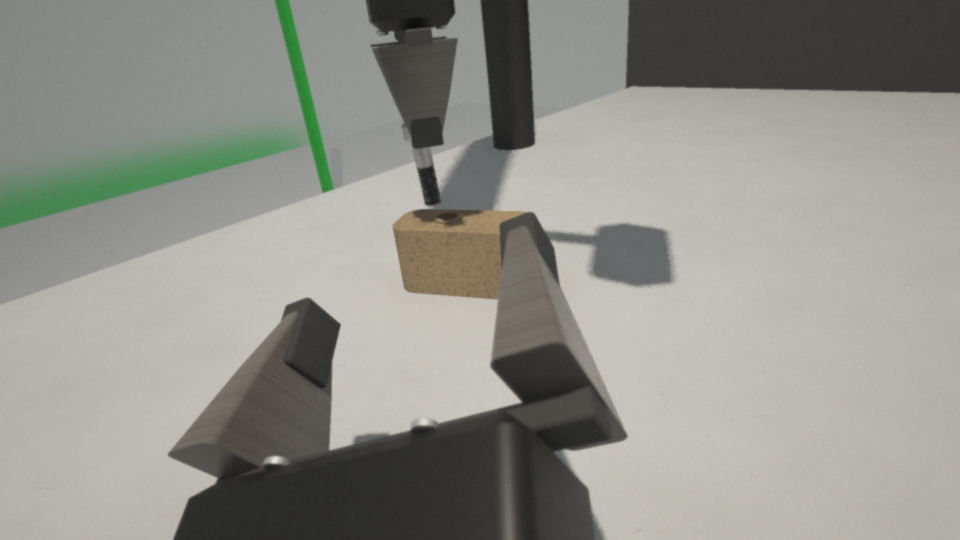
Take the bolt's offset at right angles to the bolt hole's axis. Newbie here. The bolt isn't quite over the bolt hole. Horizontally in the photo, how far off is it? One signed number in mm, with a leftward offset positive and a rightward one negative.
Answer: +7.1 mm
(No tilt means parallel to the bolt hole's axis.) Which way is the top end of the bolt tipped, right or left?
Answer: It's tipped left.
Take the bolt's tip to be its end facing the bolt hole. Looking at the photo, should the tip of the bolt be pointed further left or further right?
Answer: It should be pointed further left.
